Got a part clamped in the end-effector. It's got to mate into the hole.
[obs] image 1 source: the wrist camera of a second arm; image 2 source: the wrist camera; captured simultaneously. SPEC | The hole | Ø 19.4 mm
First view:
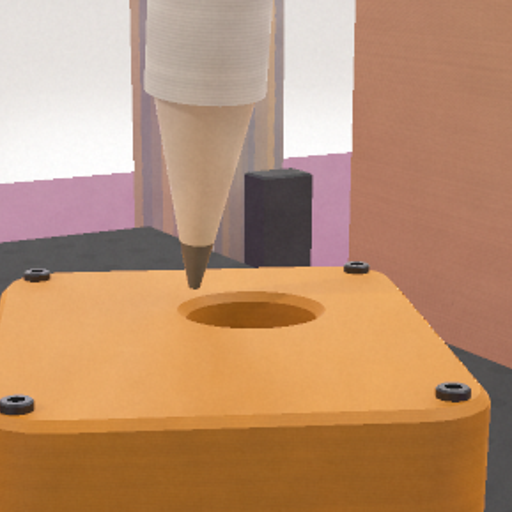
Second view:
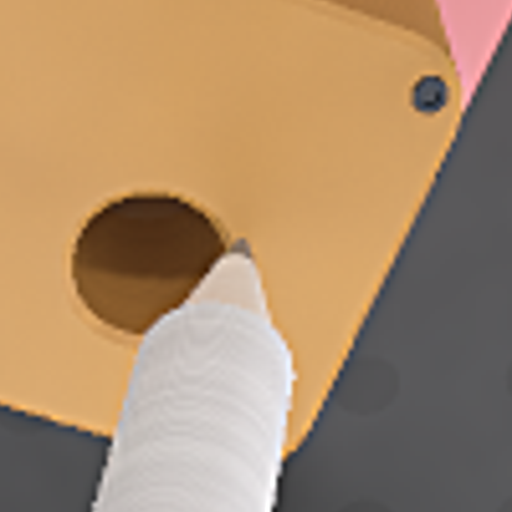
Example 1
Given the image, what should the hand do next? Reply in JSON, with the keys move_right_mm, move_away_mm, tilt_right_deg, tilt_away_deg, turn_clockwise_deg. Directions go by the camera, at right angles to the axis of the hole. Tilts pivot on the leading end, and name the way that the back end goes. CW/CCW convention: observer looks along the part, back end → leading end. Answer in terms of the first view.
{"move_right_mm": 8.6, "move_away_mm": -8.4, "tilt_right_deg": -4, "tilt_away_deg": 7, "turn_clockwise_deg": 0}
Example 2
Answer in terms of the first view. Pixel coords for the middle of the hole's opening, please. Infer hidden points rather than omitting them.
(251, 309)
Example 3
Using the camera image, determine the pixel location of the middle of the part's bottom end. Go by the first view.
(194, 287)
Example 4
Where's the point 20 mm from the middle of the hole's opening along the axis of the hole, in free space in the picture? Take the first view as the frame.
(251, 174)
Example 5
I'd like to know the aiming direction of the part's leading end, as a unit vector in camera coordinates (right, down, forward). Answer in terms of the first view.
[-0.05, 0.89, 0.45]
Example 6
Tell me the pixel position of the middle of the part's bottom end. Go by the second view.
(242, 244)
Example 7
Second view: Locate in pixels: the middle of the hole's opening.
(149, 271)
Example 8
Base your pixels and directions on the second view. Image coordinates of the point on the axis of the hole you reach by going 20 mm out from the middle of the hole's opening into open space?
(150, 353)
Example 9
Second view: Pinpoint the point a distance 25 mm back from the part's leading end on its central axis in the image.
(219, 348)
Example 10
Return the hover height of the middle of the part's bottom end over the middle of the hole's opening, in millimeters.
1.3 mm
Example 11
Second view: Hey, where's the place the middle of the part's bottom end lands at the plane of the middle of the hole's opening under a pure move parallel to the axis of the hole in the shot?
(241, 239)
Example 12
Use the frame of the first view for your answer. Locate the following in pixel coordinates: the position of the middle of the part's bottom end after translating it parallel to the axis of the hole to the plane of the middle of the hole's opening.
(194, 295)
